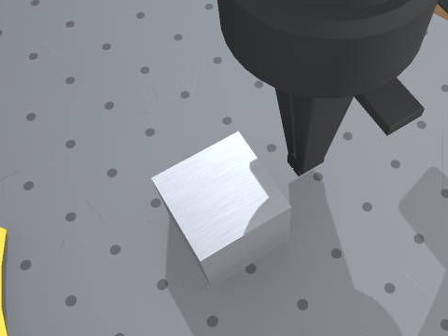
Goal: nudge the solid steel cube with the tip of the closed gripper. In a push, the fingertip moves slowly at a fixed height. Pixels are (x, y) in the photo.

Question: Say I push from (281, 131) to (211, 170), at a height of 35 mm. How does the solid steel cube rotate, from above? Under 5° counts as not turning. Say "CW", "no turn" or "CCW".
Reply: CCW

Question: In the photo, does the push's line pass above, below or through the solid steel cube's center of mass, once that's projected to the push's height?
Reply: Above it

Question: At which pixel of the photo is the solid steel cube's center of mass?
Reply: (224, 211)

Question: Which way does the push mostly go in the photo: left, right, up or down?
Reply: left
